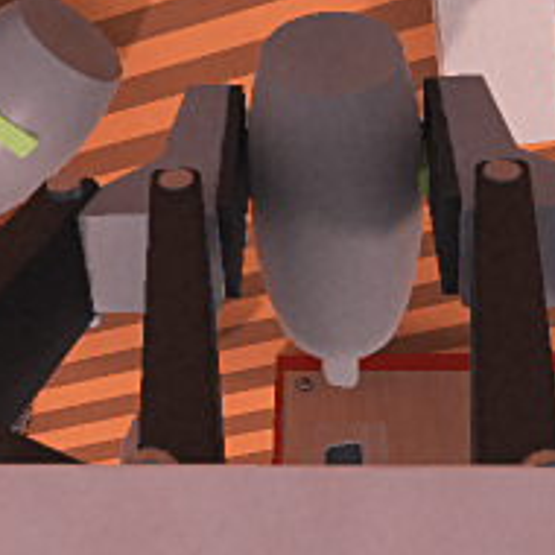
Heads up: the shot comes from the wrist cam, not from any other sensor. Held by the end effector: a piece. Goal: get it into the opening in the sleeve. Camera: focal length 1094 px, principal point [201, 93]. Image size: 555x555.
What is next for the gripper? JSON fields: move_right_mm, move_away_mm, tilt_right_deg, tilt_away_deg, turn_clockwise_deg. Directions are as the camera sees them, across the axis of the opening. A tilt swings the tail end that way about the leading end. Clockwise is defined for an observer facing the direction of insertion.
{"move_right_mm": 0.0, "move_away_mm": 0.1, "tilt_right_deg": 0, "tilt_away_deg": 0, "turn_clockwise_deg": 0}
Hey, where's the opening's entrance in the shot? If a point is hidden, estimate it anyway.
[344, 472]
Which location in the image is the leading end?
[340, 365]
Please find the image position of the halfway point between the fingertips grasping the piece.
[334, 125]
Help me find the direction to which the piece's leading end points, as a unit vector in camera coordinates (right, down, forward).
[0.09, 0.86, 0.51]
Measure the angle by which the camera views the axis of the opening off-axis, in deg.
40
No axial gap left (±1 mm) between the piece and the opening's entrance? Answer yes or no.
No
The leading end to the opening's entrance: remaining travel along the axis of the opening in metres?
0.0277 m
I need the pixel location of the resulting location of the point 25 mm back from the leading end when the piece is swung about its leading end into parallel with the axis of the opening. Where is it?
[336, 254]
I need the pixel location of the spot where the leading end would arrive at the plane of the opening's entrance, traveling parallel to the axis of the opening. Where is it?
[344, 472]
